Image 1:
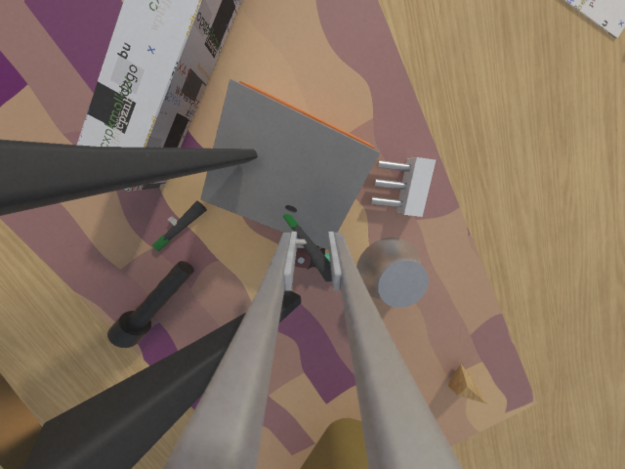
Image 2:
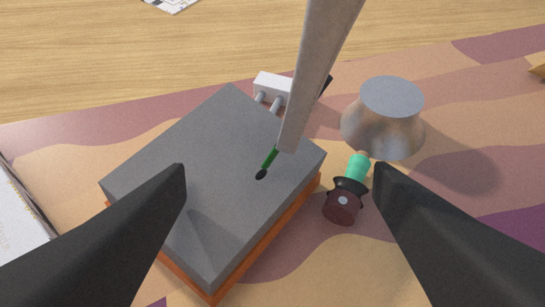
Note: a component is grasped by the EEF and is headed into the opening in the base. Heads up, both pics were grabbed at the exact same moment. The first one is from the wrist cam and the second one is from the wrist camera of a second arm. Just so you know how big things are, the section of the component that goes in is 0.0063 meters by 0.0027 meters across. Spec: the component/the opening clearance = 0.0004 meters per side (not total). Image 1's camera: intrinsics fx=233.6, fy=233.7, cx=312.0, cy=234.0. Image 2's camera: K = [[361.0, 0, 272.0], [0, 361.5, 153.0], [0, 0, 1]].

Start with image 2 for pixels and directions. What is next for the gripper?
Swing the component's tail end 18° left and 29° closer to the camera, pivoting on its tip. Move the component 0.7 mm left and 1.2 mm farther from the camera. Then guide it straight in.

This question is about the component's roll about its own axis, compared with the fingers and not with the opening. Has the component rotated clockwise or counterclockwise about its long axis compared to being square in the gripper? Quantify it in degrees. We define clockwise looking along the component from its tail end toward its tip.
Clockwise, 29°
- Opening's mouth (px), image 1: (291, 208)
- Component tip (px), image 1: (287, 216)
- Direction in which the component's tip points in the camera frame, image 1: [-0.48, -0.60, 0.64]
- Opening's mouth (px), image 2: (261, 174)
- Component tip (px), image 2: (265, 166)
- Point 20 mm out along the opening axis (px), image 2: (267, 149)
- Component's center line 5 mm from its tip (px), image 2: (271, 157)
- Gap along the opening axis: 9.2 mm
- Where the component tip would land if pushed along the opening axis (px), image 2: (262, 177)
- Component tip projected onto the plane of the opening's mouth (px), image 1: (289, 210)
